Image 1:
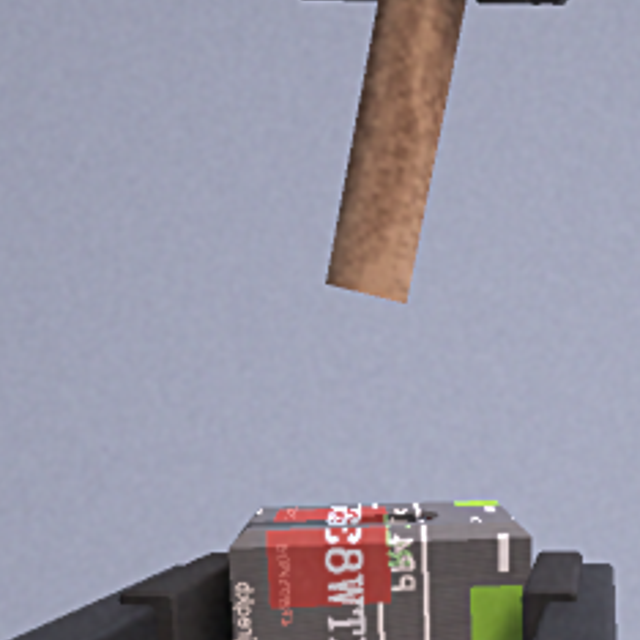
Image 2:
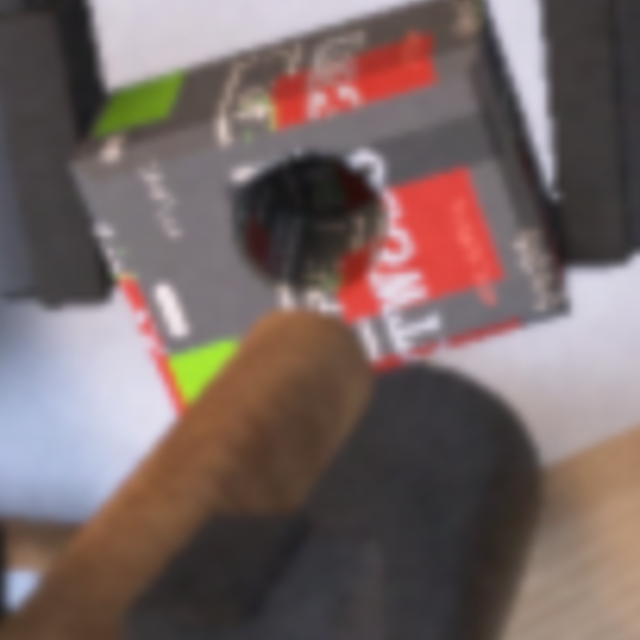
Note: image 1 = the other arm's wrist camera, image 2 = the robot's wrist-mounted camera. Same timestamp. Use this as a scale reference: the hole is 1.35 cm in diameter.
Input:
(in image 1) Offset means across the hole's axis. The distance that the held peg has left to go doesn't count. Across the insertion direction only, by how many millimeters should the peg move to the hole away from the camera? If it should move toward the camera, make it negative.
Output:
-1.2 mm

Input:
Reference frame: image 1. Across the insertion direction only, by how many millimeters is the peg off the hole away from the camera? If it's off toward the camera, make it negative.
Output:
+1.2 mm

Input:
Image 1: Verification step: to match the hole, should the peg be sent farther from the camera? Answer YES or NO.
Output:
NO

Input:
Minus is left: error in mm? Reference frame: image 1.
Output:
-1.3 mm

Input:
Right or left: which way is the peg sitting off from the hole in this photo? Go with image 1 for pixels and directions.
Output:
left

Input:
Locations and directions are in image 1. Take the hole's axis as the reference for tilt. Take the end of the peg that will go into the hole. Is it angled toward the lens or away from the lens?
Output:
Away from the lens

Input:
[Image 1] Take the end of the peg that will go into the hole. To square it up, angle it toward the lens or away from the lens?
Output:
Toward the lens

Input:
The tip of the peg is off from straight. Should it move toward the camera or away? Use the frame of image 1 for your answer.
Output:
toward

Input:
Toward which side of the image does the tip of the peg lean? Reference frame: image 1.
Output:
Left

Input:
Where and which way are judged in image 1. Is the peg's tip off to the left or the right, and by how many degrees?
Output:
The left, 13°

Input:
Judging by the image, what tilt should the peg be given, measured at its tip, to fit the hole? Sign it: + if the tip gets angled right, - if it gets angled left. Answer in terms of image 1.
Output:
13°
